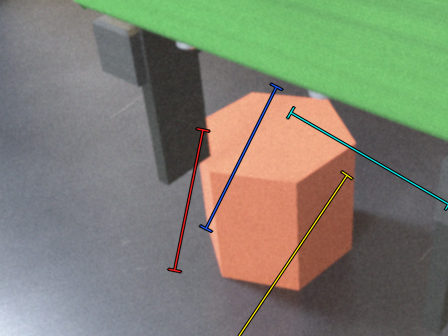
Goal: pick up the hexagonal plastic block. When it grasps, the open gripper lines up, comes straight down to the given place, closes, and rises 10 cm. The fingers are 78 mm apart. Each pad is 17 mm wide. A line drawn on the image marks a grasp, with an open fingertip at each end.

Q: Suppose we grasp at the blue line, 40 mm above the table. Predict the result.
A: It's held firmly, and lifts cleanly.
